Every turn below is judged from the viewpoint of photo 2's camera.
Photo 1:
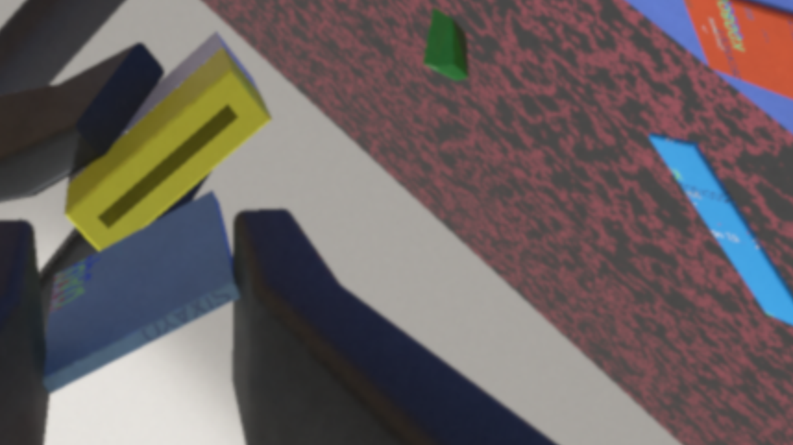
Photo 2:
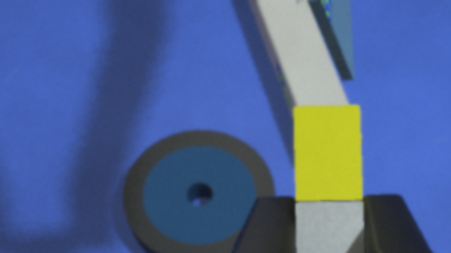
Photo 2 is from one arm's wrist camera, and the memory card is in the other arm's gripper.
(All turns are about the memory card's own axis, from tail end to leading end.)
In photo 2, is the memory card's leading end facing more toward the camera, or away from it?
toward

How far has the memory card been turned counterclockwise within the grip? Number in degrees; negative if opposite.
-27

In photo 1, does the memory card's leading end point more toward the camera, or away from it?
away
